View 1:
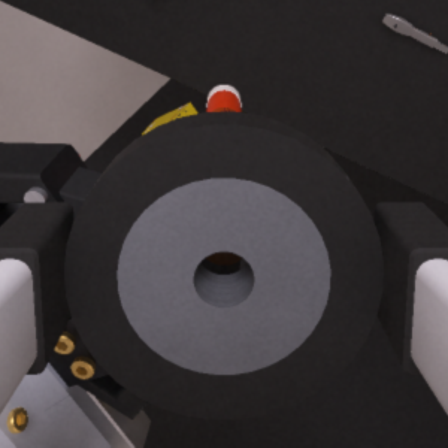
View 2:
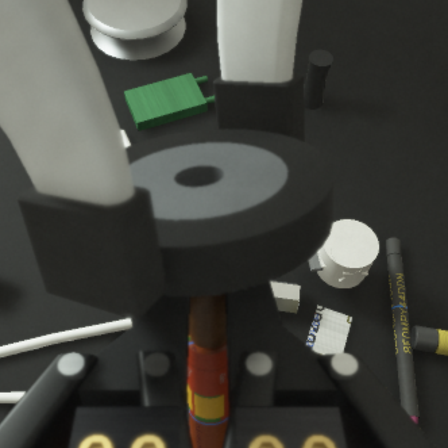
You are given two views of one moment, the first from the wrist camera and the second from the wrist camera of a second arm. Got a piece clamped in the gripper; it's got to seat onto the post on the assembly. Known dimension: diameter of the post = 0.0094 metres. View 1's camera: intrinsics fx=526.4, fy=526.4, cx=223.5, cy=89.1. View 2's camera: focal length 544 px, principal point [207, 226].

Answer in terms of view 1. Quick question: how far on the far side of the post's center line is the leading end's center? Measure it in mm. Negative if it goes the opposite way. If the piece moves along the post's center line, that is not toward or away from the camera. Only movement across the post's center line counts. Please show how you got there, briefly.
View 1: leading end at [223, 249], post at [224, 243]
View 2: leading end at [204, 221], post at [206, 232]
Let g be the gap along the axis, d the offset away from view 1's camera, and s the offset to the right in view 1
s ≈ 0.0 mm
In view 1 it looks 1.1 mm out along the axis: 0.52 g + 0.85 d = 1.1
In view 2 it looks 2.4 mm out along the axis: 0.84 g - 0.28 d + 0.47 s = 2.4
Solving: g = 2.7 mm, d = -0.4 mm
=> -0.4
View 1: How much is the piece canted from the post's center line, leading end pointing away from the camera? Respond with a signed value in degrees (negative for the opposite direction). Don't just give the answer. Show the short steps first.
If it were straight, the piece would be seen about 32° from end-on
It's seen about 27° from end-on
Its tail end leans 32 - 27 = 5° nearer to the camera, so its leading end points further from the camera
=> 5
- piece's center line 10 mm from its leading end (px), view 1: [223, 277]
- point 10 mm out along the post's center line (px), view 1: [224, 275]
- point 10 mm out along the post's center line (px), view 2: [205, 191]
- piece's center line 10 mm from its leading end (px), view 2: [199, 178]
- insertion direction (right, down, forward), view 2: [0.02, 0.84, 0.54]
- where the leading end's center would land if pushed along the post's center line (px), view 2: [204, 232]
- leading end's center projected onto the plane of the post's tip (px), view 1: [223, 242]
